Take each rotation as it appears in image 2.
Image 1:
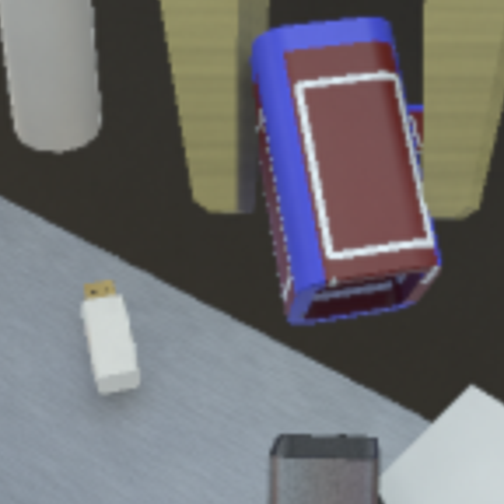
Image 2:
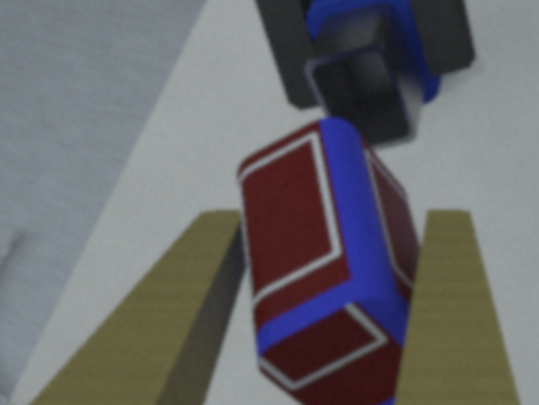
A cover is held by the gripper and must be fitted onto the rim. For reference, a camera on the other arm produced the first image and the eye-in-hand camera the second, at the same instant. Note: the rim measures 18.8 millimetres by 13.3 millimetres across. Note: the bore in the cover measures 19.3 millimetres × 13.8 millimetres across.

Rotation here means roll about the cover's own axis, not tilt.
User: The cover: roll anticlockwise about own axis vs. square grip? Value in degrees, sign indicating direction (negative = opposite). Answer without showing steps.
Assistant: 23
